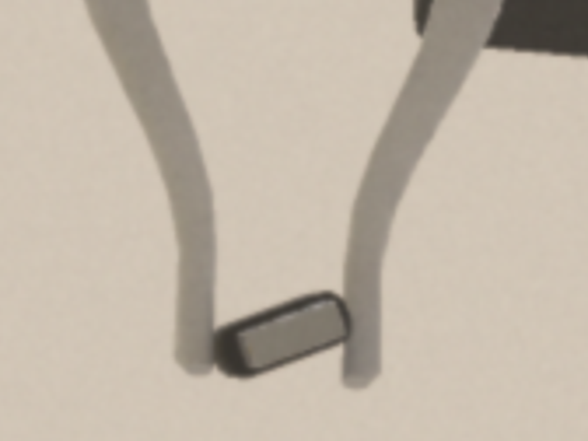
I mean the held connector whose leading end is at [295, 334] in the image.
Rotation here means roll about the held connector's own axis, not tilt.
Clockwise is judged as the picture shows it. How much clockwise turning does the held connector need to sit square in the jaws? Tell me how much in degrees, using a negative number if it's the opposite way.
25
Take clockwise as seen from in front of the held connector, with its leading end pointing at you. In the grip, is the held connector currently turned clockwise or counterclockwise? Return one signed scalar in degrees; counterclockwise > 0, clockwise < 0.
25
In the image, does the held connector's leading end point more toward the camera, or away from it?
Toward
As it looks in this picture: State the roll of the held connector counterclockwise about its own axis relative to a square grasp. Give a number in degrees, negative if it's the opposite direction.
25
